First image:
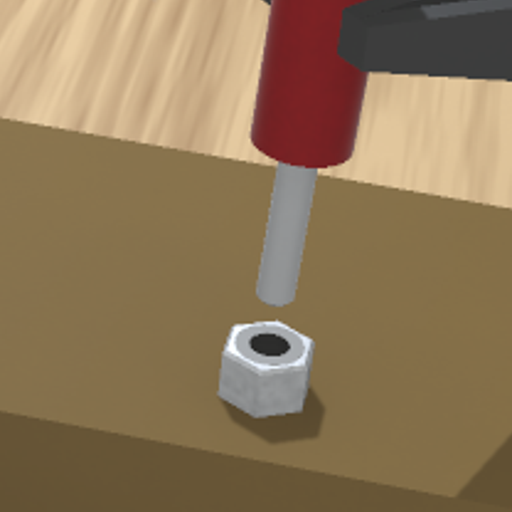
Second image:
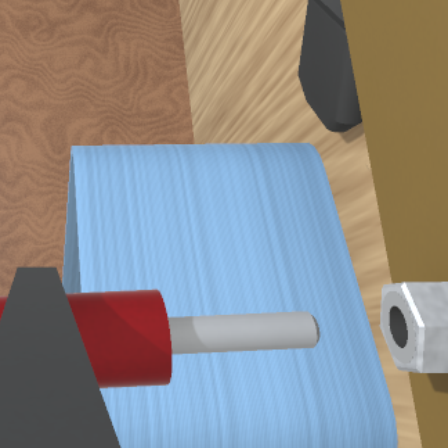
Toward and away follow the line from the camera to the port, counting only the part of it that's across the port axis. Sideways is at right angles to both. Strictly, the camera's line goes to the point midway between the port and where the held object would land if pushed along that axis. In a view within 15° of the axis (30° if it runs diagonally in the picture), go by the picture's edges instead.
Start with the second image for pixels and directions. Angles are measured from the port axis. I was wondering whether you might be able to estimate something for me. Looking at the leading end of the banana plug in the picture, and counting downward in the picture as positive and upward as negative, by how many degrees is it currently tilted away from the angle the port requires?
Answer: -2.0°
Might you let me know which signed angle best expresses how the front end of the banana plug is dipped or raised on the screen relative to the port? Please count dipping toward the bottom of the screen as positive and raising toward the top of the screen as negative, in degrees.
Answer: -2.0°
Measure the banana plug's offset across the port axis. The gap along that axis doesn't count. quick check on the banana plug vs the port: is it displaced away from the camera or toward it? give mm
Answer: away from the camera, 3.6 mm
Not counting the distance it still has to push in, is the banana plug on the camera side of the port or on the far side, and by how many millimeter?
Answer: On the far side, 3.6 mm.
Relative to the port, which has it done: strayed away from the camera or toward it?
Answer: away
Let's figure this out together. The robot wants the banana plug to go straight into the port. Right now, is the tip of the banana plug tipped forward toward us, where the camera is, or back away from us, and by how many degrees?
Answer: Back away from us, 2.1 degrees.
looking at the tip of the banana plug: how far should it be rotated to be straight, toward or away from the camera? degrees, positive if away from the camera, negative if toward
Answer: -2.1°
